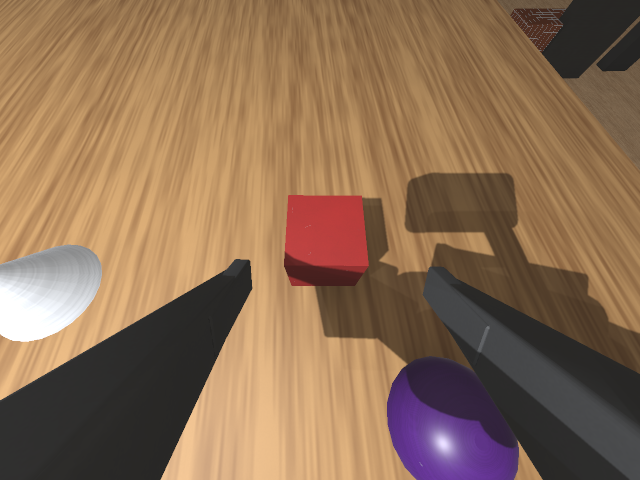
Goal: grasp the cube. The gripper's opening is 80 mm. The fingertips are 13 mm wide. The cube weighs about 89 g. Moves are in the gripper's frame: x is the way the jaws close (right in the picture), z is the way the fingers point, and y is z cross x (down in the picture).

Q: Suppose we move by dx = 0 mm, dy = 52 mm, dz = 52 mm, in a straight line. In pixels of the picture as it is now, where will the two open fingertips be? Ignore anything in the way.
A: (276, 302) and (382, 305)

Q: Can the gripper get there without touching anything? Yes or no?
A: No

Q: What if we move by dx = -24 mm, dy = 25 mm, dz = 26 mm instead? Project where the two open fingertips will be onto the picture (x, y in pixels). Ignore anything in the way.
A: (226, 289) and (358, 294)

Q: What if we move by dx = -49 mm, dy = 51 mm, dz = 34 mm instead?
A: (197, 313) and (316, 318)

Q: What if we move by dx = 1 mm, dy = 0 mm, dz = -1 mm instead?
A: (252, 276) and (428, 282)
